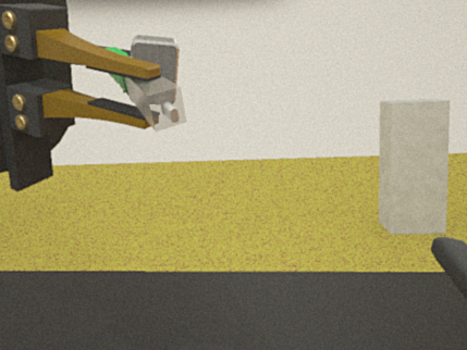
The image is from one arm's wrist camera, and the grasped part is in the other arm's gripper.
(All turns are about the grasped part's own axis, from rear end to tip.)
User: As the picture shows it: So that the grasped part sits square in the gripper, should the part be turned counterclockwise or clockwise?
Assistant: Clockwise
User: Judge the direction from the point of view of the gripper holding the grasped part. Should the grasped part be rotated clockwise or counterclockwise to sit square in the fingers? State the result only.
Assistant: Counterclockwise
